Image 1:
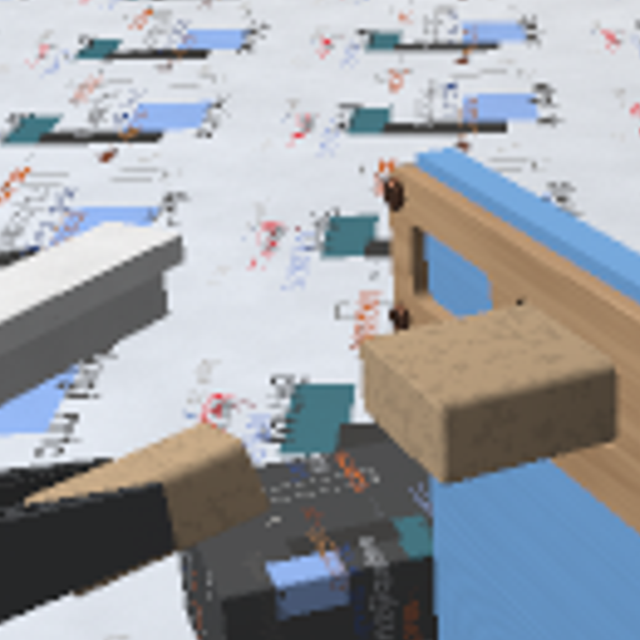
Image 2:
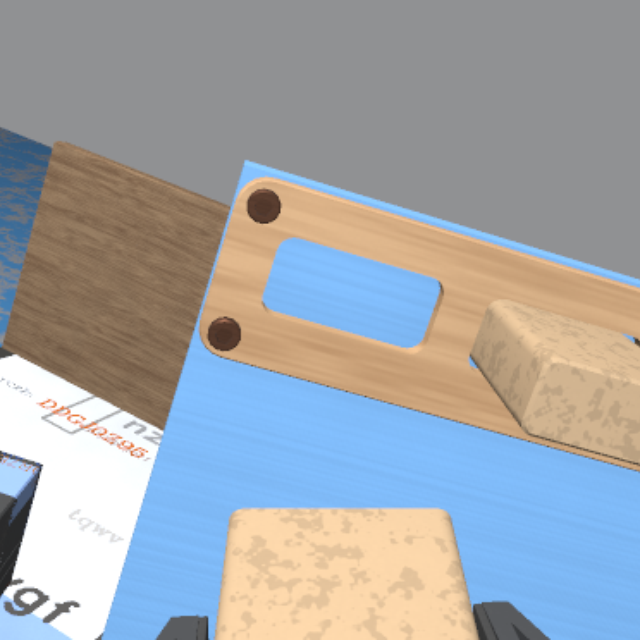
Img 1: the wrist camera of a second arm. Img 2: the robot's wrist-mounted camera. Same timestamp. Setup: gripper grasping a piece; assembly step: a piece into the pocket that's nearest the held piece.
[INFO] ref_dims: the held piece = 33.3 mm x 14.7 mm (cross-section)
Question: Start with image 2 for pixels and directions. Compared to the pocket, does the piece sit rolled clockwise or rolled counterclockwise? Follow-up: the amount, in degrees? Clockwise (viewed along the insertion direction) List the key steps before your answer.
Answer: Across its leading end, its midline runs from [234, 543] to [444, 543]
Matched to the pocket, that would run from [238, 518] to [437, 567]
So it's rolled about 18° counterclockwise
=> counterclockwise, 18°

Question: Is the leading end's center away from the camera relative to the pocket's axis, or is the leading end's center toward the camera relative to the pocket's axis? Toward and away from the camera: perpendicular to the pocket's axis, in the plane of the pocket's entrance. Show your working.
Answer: Image 2: leading end at [339, 543], pocket at [353, 296]
Image 1: leading end at [237, 463], pocket at [449, 288]
Let g be the gap along the axis, d the offset away from image 2's camera, and s the offset to the right in image 2
s ≈ -13.5 mm
In image 2 it looks 33.9 mm out along the axis: 0.31 g + 0.94 d + 0.13 s = 33.9
In image 1 it looks 46.5 mm out along the axis: 0.92 g - 0.06 d - 0.39 s = 46.5
Solving: g = 46.3 mm, d = 22.7 mm
=> away

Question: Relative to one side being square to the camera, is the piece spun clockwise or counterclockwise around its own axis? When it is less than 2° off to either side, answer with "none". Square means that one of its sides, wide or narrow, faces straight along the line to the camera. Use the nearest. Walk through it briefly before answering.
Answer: Across its leading end, its midline runs from [234, 543] to [444, 543]
Square to the camera, that would run from [234, 547] to [444, 539]
So it's rolled about 3° clockwise
=> clockwise

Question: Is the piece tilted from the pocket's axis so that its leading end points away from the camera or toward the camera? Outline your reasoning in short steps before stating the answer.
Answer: If it were straight, the piece would be seen about 34° from end-on
It's seen about 44° from end-on
Its tail end leans 44 - 34 = 10° away from the camera, so its leading end points toward the camera
=> toward

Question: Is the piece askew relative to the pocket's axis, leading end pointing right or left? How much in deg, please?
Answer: right, 6°

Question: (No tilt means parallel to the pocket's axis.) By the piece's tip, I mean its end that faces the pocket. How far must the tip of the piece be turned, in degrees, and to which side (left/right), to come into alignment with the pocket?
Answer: 6 degrees, left
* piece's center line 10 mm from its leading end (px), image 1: [189, 484]
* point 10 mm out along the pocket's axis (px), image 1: [403, 298]
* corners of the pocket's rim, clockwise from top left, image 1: [409, 220], [490, 276], [492, 360], [413, 299]
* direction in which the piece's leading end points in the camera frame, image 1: [0.87, -0.40, 0.30]
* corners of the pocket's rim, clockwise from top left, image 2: [282, 233], [448, 282], [421, 357], [257, 311]
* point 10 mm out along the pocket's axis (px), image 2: [359, 311]
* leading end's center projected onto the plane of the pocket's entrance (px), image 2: [317, 413]
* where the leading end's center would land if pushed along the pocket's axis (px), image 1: [455, 410]

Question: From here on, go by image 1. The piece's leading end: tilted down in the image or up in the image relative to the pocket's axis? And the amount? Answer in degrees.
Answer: up, 10°

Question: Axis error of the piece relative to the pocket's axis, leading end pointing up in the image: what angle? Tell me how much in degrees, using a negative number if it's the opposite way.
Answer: 10
